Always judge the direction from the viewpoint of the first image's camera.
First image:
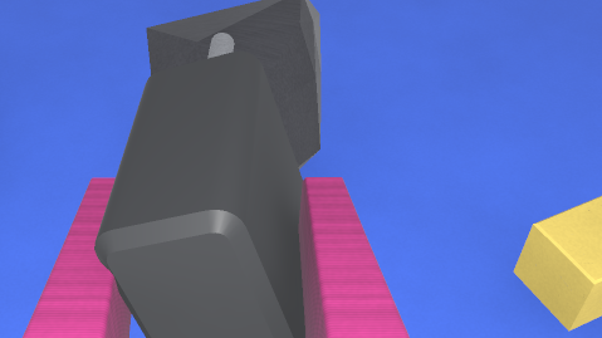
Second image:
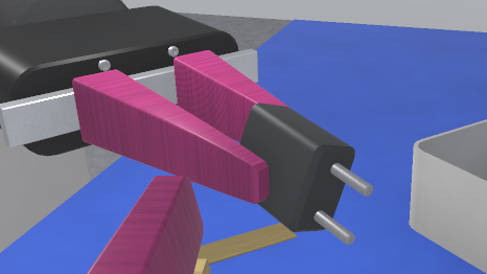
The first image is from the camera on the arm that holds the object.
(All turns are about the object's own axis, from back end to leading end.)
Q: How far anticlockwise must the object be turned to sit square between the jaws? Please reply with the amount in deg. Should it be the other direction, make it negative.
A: -19
